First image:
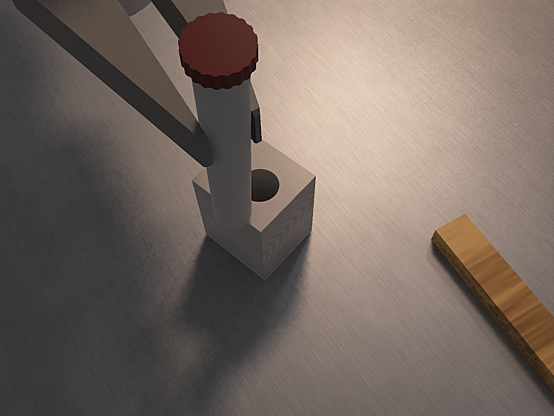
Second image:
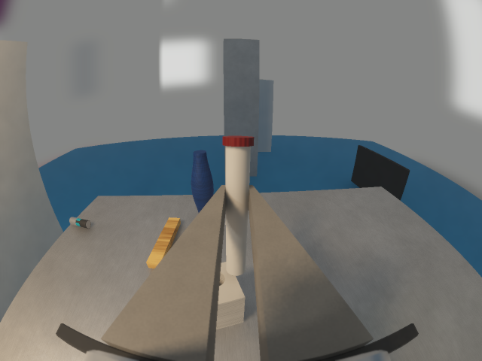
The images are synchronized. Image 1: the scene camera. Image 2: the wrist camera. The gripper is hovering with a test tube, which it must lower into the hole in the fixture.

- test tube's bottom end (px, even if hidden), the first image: [232, 212]
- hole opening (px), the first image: [259, 185]
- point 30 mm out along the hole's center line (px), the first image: [256, 142]
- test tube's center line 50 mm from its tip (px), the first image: [227, 153]
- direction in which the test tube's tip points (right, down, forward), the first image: [-0.04, 0.39, 0.92]
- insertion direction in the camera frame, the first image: [0.01, 0.50, 0.86]
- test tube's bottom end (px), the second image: [235, 270]
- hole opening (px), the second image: [214, 278]
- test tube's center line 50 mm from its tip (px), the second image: [236, 217]
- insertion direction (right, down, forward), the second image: [0.00, 0.91, 0.42]
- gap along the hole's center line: 2.7 mm
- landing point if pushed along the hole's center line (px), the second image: [235, 272]
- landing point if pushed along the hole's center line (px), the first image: [233, 215]
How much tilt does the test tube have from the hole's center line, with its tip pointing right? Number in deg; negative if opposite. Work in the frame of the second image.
-2
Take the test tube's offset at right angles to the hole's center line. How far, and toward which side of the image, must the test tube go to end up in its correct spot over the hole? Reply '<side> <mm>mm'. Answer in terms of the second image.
left 17.5mm
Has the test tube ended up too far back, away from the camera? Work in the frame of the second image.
Yes
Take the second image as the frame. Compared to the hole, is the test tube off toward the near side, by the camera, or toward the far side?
Toward the far side, 5.7 mm.
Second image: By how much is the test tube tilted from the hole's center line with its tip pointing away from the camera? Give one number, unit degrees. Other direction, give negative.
-8
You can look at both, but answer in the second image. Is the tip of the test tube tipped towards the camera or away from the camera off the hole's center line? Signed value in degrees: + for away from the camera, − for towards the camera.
-8
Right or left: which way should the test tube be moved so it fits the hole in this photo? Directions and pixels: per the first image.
right
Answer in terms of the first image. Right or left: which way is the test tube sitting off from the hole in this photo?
left
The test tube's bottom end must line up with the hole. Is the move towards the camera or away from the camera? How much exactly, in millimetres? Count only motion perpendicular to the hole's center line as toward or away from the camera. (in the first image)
away, 13.4 mm
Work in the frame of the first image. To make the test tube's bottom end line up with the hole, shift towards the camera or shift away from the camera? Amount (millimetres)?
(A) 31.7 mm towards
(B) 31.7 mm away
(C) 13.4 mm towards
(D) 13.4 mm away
D
